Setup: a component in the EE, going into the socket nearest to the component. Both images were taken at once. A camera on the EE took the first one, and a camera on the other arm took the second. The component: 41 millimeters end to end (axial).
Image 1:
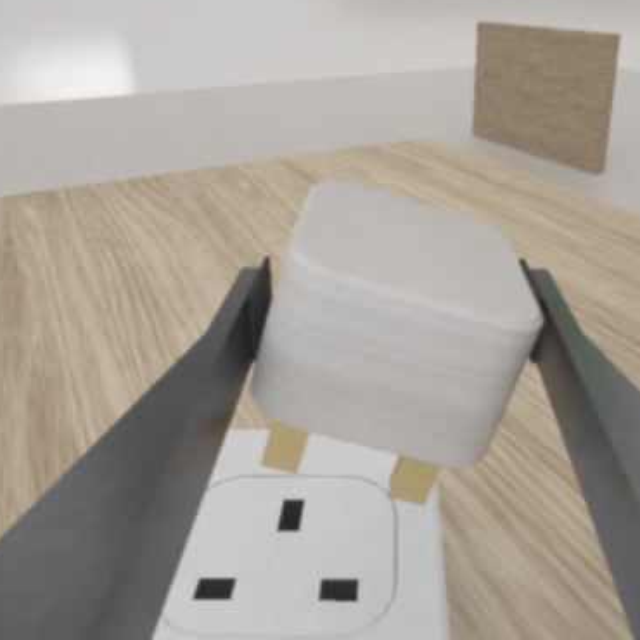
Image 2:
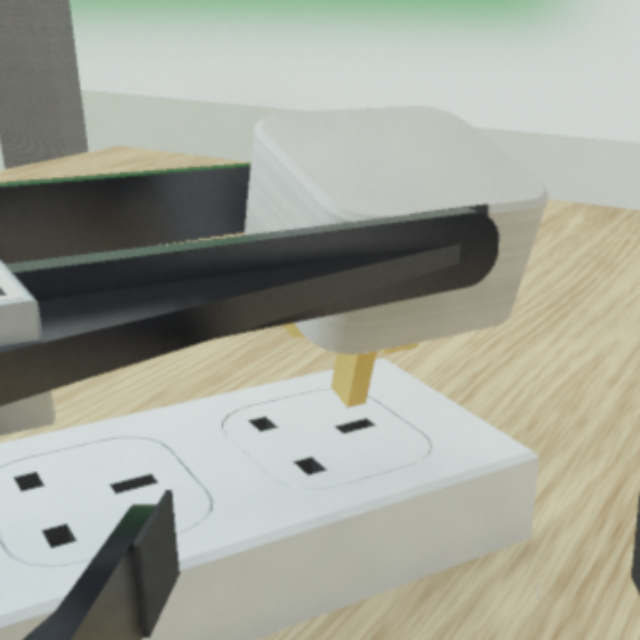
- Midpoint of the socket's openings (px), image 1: (285, 545)
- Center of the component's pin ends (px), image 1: (347, 442)
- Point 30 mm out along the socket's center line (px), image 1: (276, 413)
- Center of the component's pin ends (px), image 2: (362, 353)
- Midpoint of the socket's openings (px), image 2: (325, 433)
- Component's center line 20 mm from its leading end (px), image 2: (381, 265)
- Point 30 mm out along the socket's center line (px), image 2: (323, 300)
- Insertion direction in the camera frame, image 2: [-0.02, 0.89, 0.45]
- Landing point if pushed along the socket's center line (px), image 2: (362, 454)
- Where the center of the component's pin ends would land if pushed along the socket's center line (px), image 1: (349, 536)

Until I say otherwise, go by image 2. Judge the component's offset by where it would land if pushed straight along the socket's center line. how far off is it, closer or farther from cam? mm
closer, 9.5 mm

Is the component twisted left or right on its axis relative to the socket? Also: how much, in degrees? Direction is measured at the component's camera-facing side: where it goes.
0 degrees

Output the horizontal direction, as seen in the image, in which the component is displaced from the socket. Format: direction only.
right

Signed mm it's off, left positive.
-7.8 mm

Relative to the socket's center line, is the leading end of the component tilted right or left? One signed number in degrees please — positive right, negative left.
-9

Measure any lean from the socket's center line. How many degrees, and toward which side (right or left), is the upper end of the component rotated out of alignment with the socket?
9° to the right

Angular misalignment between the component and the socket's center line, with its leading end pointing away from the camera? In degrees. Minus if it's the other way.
14
